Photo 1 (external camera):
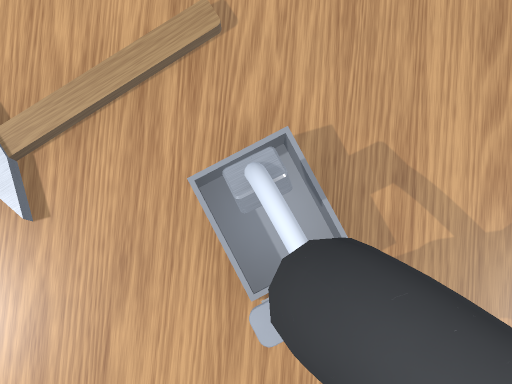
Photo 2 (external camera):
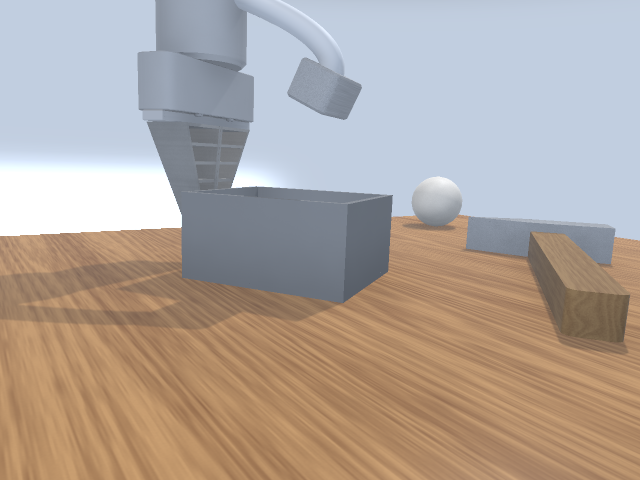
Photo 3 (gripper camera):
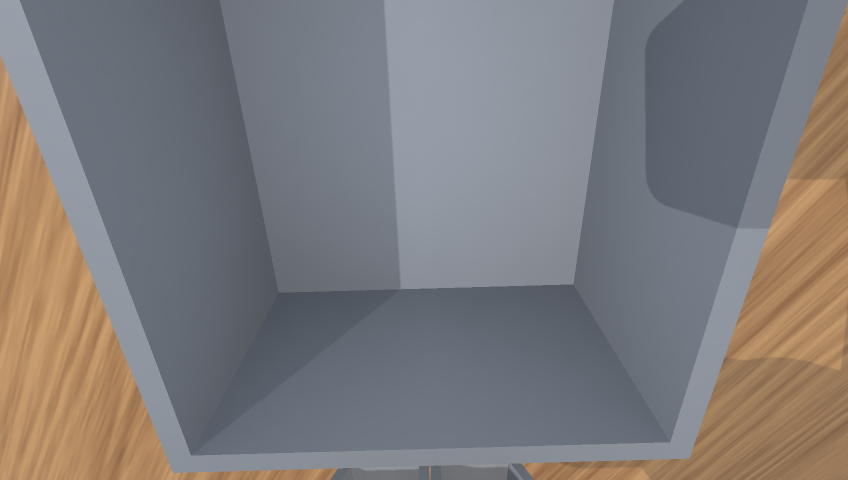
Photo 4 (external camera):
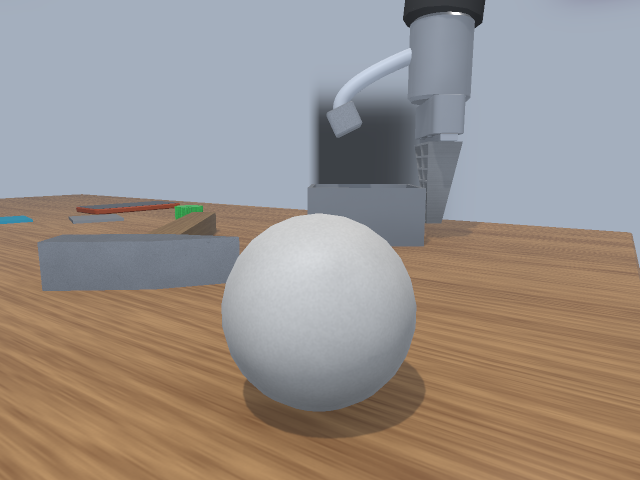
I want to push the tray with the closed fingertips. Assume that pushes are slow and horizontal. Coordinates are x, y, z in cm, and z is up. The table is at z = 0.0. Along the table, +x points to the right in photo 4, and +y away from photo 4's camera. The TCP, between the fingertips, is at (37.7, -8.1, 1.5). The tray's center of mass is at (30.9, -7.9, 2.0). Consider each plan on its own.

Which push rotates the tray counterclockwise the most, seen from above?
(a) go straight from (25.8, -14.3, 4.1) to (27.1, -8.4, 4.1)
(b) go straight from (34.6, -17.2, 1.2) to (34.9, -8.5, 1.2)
(b)
